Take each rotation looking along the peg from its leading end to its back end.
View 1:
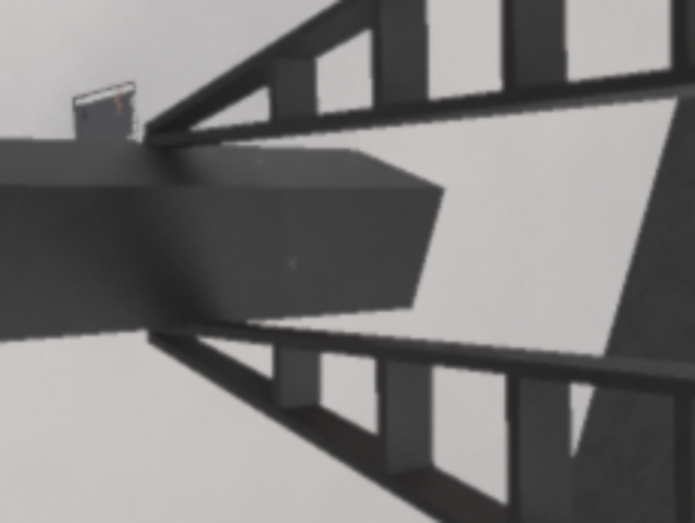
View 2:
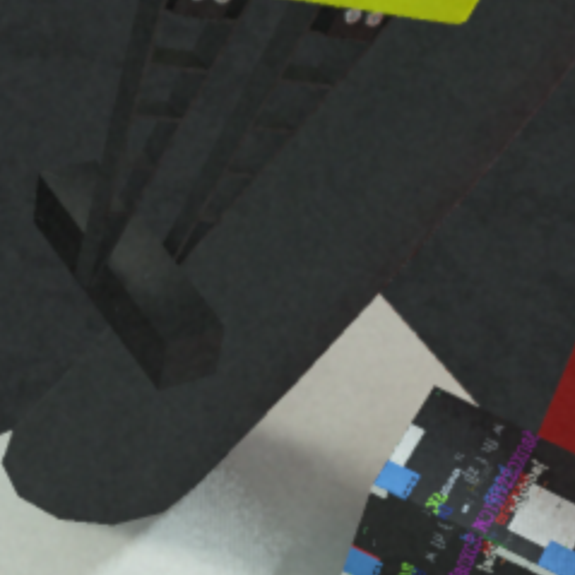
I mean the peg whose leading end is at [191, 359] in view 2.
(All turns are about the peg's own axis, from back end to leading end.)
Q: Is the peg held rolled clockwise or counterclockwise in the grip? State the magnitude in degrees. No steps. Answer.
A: 21 deg counterclockwise
